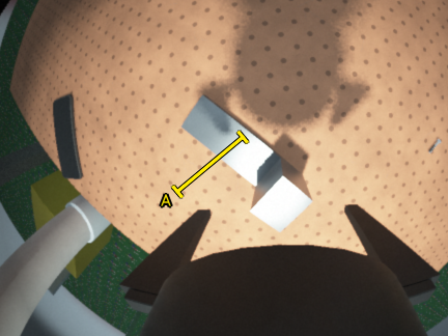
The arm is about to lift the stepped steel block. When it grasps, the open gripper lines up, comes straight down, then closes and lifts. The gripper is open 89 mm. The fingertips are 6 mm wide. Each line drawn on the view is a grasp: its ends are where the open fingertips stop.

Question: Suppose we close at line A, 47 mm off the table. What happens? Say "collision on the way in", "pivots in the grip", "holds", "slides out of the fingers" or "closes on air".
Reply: closes on air
